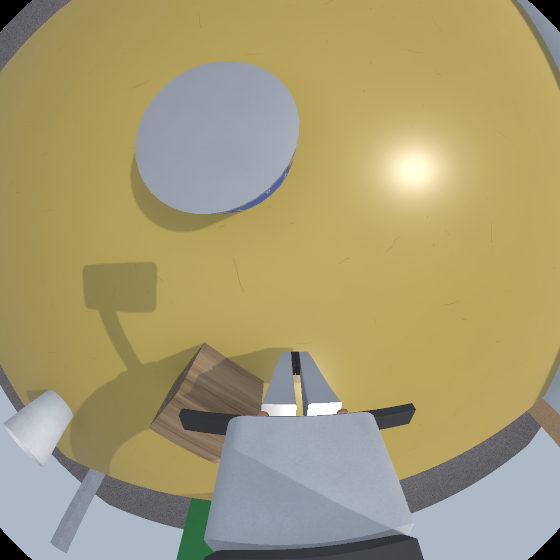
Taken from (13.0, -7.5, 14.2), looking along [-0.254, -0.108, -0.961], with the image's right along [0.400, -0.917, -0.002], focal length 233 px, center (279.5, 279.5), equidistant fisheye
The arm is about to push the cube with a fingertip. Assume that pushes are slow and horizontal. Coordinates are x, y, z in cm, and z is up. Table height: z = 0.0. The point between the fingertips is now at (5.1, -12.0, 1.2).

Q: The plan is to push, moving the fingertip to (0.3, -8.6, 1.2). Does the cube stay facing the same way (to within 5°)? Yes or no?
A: Yes
